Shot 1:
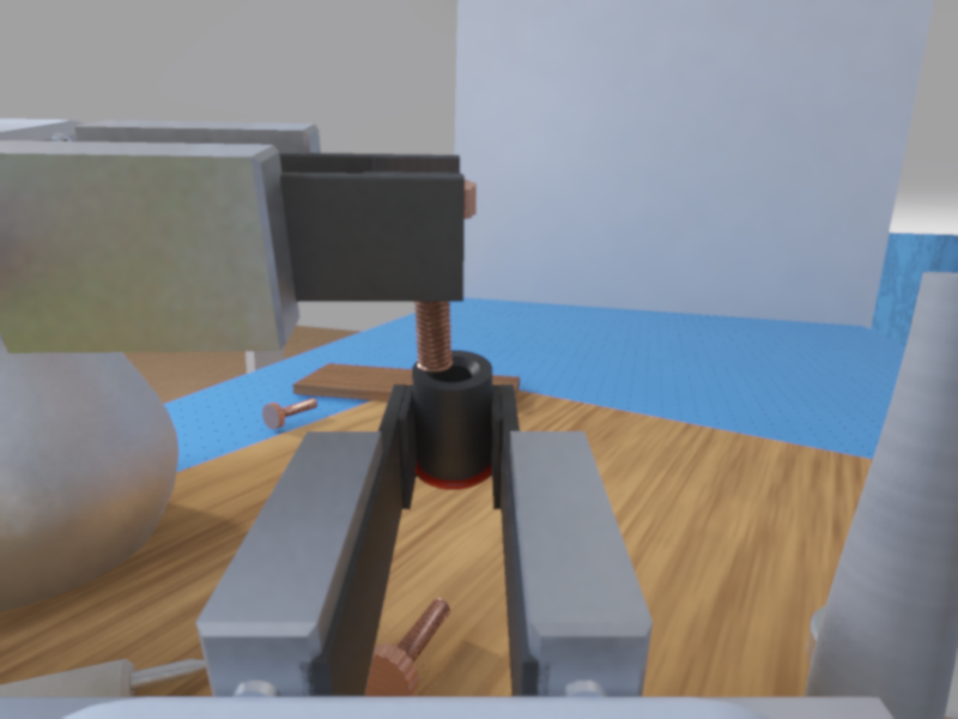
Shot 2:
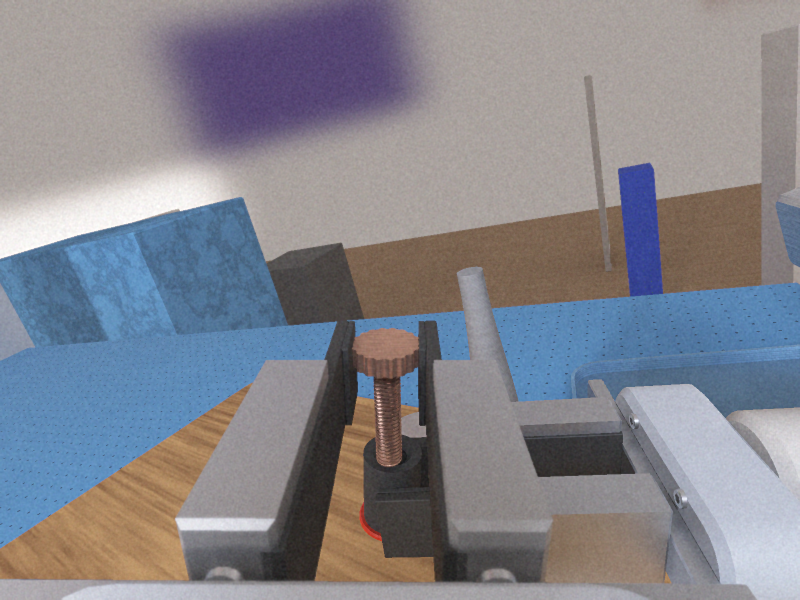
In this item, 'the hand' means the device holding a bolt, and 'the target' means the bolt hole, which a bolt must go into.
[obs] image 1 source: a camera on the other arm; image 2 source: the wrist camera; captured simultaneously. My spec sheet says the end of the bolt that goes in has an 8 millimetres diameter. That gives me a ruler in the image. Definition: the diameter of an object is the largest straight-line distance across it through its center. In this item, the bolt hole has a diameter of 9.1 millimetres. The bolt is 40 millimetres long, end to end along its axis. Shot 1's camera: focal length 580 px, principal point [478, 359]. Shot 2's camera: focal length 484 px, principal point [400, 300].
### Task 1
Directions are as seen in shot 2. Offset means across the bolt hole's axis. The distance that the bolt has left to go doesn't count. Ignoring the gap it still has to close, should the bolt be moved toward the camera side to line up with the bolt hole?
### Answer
No

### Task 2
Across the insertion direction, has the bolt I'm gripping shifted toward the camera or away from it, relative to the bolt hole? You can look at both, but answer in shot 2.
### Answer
It has shifted toward the camera.

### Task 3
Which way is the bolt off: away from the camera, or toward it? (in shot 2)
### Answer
toward

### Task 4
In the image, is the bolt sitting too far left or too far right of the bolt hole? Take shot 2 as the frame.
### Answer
Left

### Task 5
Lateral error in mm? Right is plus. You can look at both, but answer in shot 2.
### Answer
-1.0 mm

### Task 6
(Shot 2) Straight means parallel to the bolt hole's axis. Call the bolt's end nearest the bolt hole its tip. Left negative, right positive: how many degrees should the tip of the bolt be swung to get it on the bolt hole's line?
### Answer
-2°
